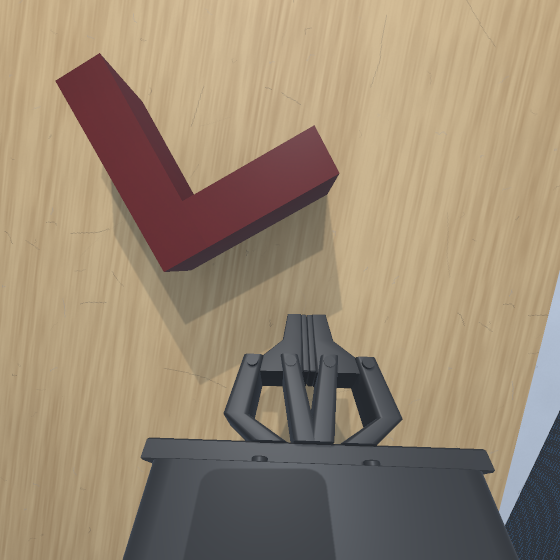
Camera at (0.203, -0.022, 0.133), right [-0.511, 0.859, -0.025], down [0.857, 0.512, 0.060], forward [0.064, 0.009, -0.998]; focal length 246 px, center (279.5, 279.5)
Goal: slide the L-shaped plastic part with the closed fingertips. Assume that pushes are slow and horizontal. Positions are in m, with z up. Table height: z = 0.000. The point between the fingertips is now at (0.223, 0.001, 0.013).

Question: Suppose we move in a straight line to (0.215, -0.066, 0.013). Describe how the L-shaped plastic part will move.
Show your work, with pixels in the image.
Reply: The push goes from (305, 323) to (195, 237).
In the image, it goes mostly left.
The center of mass is at (197, 185).
The push's line passes below the center of mass.
Pushing left, below the center of mass, turns it clockwise.
Answer: It slides, and turns clockwise by about 15° (seen from above).

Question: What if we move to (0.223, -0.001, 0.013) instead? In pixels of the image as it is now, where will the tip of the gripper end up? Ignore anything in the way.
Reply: (302, 321)
